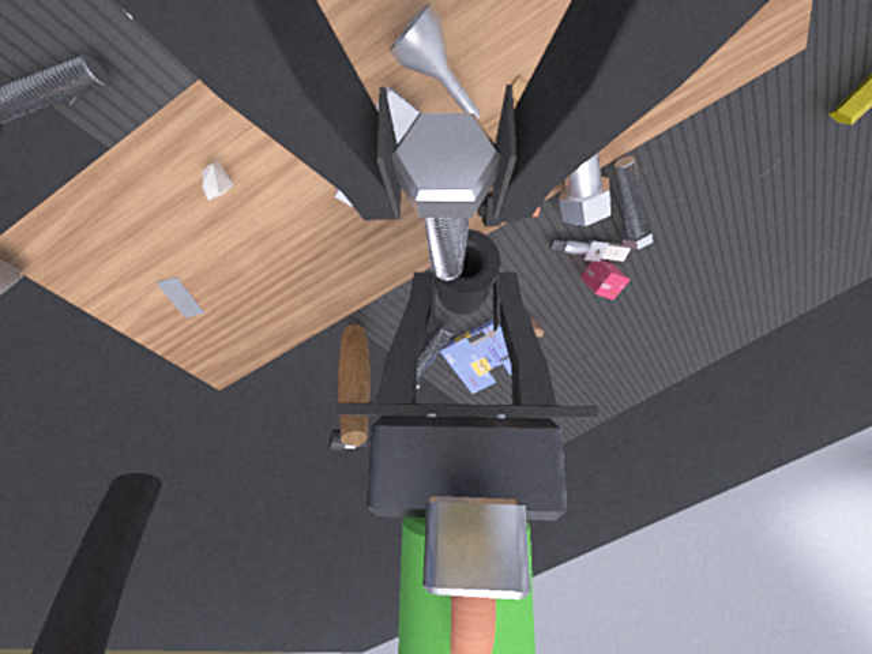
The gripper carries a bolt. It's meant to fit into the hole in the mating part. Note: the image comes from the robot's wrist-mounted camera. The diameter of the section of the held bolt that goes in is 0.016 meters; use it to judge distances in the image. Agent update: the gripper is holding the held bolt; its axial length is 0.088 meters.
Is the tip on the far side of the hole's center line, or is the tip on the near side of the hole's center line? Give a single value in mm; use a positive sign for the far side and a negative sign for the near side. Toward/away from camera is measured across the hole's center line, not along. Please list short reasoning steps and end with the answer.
Tip at (446, 265), hole at (466, 260)
Gap along the axis ≈ 3.7 mm
Pushed straight in, it lands at (447, 267)
Its miss has a component of 8.6 px to the near side
Scale that way ≈ 1.9 px/mm
Offset = 8.6 / 1.9 = 4.5 mm
Final answer: -4.5

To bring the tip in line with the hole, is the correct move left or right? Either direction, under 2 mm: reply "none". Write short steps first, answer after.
Tip at (446, 265), hole at (466, 260)
Gap along the axis ≈ 3.7 mm
Pushed straight in, it lands at (447, 267)
Its miss has a component of 19.2 px left
Scale that way ≈ 1.99 px/mm
Offset = 19.2 / 1.99 = 9.6 mm
Final answer: Right

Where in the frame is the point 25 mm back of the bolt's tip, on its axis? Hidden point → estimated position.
(446, 246)

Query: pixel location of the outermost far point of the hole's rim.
(467, 244)

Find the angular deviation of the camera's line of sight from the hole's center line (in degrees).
20

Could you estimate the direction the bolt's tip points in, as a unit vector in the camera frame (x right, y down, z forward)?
[0.02, 0.20, 0.98]

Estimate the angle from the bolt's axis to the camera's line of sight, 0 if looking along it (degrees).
19

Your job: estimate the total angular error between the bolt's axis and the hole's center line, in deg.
0
